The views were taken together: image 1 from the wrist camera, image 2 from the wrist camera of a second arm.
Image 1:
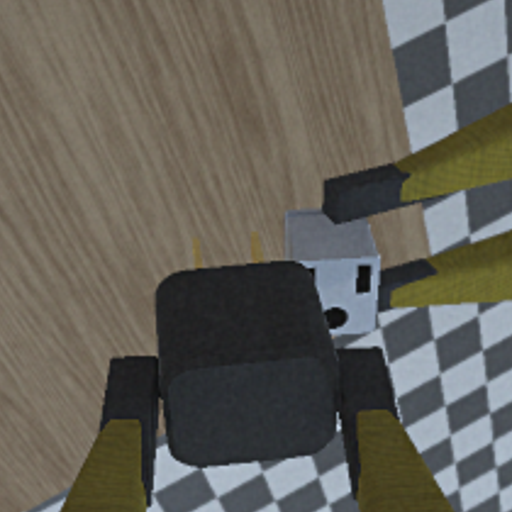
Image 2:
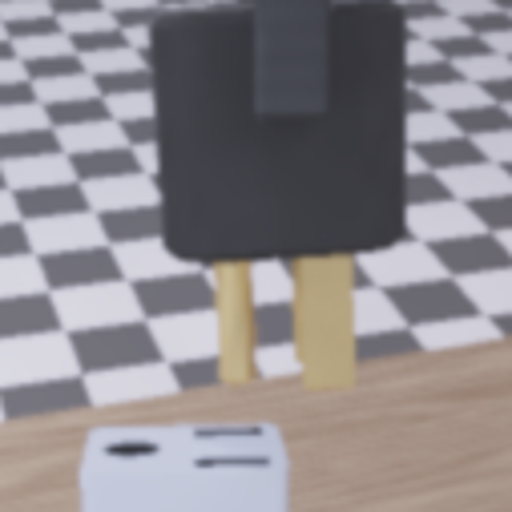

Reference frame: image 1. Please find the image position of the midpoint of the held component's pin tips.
x=226, y=264

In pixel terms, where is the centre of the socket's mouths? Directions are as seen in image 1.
x=335, y=298

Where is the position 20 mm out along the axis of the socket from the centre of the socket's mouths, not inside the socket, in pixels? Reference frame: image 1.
x=348, y=354

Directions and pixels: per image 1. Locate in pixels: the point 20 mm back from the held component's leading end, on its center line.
x=236, y=323

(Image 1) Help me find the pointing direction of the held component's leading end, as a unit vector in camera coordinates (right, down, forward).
[-0.10, -0.65, 0.76]

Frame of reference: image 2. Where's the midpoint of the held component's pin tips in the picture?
x=284, y=377

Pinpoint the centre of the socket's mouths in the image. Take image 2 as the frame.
x=184, y=447

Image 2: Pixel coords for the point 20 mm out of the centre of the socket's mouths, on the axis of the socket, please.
x=179, y=268

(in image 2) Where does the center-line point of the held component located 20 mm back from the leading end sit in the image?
x=278, y=221

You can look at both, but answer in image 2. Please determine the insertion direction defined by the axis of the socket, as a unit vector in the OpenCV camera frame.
[0.03, 0.95, 0.30]

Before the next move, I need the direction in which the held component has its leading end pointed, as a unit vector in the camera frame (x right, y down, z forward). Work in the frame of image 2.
[0.07, 0.93, 0.36]

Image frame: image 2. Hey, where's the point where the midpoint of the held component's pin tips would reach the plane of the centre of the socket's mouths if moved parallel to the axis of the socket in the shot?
x=284, y=395

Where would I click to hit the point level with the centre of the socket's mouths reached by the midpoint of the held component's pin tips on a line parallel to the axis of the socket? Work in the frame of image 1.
x=225, y=258

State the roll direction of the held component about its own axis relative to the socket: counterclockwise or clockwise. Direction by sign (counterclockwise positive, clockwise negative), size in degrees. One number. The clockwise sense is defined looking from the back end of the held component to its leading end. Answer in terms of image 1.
0

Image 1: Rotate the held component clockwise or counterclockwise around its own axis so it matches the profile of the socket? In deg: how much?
0 degrees

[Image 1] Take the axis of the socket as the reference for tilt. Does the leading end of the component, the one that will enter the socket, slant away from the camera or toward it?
toward

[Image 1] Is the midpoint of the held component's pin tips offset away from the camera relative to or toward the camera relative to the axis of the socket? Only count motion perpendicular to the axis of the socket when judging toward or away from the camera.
toward

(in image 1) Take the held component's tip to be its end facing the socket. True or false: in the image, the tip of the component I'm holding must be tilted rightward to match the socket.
True

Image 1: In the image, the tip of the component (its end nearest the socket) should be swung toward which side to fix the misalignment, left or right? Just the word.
right

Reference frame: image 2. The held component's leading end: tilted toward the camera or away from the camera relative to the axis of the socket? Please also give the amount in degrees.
away, 4 degrees
